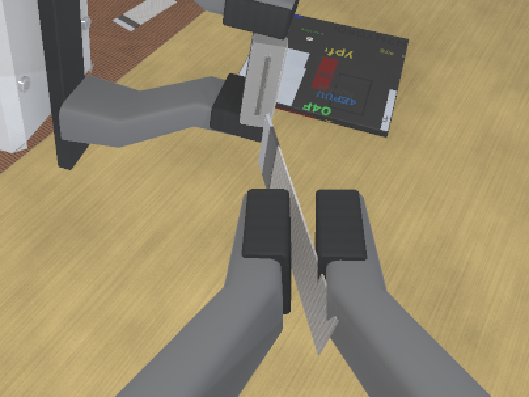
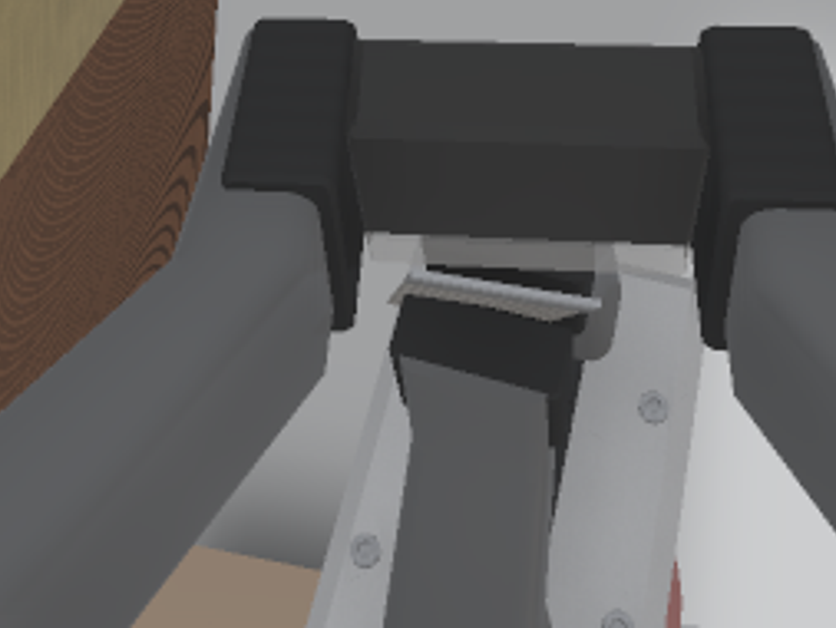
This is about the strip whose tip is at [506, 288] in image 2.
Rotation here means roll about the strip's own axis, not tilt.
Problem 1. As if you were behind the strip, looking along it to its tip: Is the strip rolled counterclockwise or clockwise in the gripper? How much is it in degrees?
clockwise, 10°
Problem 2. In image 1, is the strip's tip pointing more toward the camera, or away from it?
away
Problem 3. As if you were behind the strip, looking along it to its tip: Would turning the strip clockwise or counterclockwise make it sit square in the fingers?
counterclockwise
